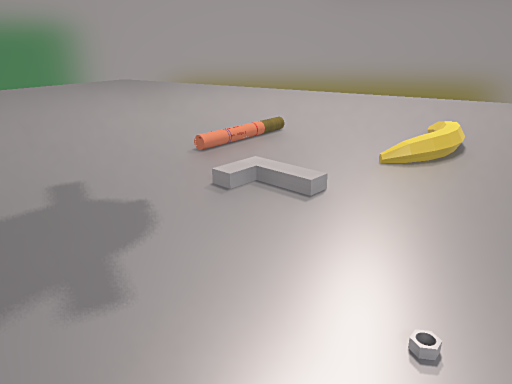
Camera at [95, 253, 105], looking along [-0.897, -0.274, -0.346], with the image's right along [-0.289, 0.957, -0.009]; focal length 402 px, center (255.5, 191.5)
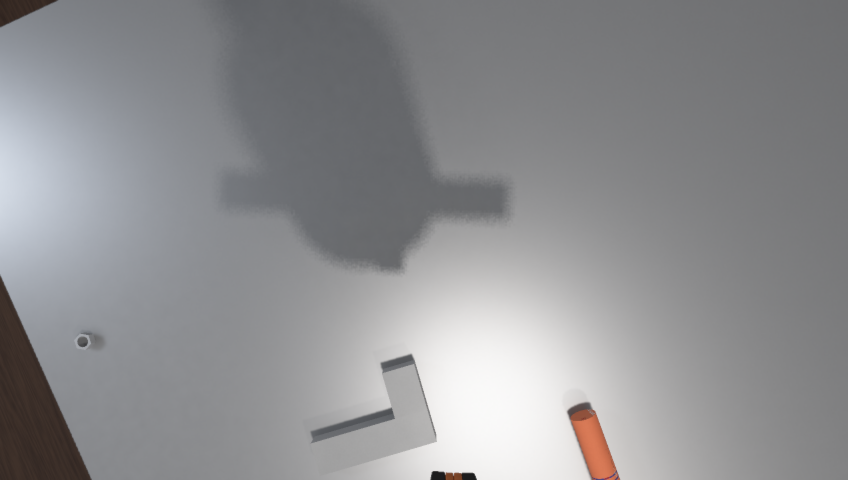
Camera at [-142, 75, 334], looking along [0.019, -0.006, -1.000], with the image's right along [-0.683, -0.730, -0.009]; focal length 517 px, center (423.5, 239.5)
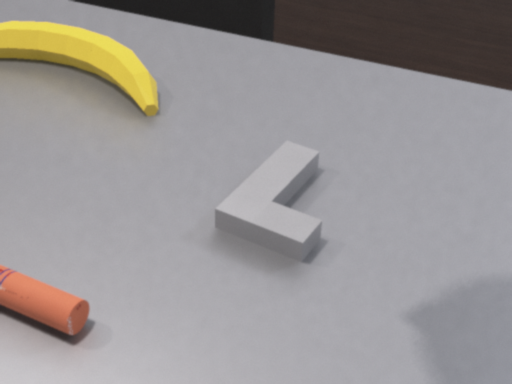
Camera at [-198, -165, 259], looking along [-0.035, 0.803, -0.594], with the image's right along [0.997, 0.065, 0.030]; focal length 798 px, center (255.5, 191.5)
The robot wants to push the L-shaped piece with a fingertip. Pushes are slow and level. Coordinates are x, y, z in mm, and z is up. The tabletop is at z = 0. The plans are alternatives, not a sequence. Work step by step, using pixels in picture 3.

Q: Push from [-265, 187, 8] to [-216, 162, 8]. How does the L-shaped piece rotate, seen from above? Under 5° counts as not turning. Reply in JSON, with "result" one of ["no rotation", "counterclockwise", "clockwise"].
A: Center of mass: [273, 199]
Path: [161, 173] to [247, 206]
Looking along the push, its line passes 15 mm right of the center of mass.
Pushing on the right turns it counterclockwise.
Answer: {"result": "counterclockwise"}

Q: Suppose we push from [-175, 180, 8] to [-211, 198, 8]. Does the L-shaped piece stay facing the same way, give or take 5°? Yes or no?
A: Center of mass: [273, 199]
Path: [327, 189] to [261, 166]
Looking along the push, its line passes 20 mm right of the center of mass.
Pushing on the right turns it counterclockwise.
Answer: No

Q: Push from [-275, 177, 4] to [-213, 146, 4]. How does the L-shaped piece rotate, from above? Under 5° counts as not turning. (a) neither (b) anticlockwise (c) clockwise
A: Center of mass: [273, 199]
Path: [141, 187] to [251, 231]
Looking along the push, its line passes 28 mm right of the center of mass.
Pushing on the right turns it counterclockwise.
Answer: b

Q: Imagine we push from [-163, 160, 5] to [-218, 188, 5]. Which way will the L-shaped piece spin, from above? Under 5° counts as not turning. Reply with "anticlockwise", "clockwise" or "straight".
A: Center of mass: [273, 199]
Path: [350, 218] to [248, 181]
Looking along the push, its line passes 8 mm right of the center of mass.
Pushing on the right turns it counterclockwise.
Answer: anticlockwise
